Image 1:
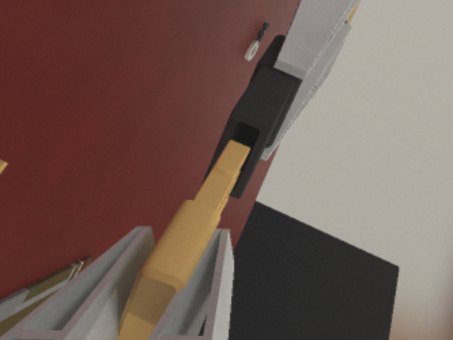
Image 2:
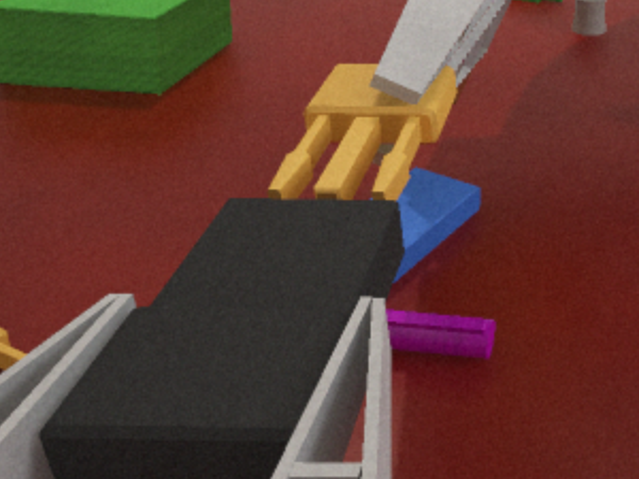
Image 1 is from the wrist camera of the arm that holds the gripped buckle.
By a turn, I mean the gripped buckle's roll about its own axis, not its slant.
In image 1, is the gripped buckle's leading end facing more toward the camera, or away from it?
Away

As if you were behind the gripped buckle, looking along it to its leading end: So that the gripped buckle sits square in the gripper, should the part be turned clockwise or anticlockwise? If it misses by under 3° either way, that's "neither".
Anticlockwise
